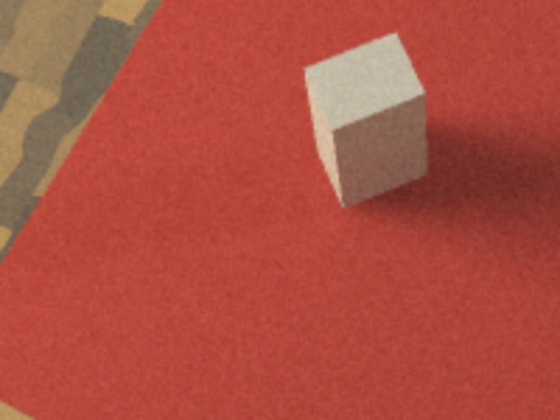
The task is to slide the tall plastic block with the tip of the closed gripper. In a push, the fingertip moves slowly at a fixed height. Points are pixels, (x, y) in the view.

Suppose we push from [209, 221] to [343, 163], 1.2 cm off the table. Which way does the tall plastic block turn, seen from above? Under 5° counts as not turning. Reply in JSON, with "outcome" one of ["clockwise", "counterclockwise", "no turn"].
{"outcome": "no turn"}

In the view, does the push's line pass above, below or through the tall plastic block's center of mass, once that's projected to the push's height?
Through it

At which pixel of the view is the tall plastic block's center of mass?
[368, 123]

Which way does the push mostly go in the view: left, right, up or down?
right
